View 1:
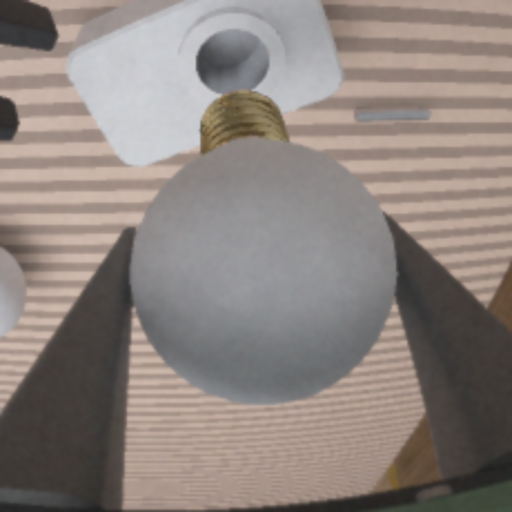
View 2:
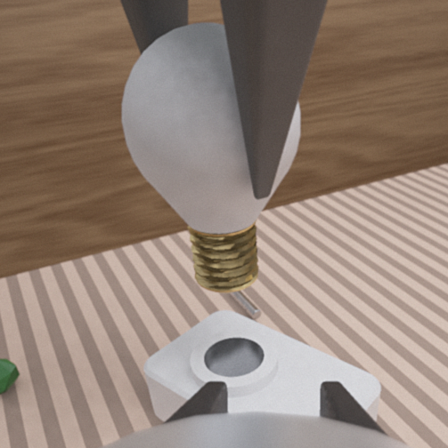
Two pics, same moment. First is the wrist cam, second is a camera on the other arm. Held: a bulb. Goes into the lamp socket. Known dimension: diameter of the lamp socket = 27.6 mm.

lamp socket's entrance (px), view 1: (232, 63)
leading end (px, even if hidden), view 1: (241, 125)
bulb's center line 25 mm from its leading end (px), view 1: (249, 176)
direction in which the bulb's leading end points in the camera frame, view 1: [-0.02, -0.58, 0.82]
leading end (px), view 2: (227, 276)
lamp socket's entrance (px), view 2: (234, 356)
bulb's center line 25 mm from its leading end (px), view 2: (222, 219)
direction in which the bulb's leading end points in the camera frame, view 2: [0.01, 0.79, 0.61]
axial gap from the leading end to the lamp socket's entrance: 0.0434 m
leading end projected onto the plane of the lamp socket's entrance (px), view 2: (235, 357)
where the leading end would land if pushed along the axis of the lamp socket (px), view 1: (229, 63)
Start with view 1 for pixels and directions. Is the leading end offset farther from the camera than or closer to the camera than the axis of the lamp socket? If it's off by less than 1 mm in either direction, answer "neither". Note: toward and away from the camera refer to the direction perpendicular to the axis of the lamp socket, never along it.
neither
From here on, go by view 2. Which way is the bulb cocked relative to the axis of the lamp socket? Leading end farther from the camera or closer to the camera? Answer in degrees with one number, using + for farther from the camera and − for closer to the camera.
1
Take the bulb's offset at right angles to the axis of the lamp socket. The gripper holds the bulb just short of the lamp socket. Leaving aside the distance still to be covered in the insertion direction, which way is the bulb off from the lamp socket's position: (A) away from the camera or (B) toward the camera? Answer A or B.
B
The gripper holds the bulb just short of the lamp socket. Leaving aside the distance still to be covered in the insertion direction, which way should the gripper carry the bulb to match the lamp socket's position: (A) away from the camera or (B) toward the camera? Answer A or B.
A
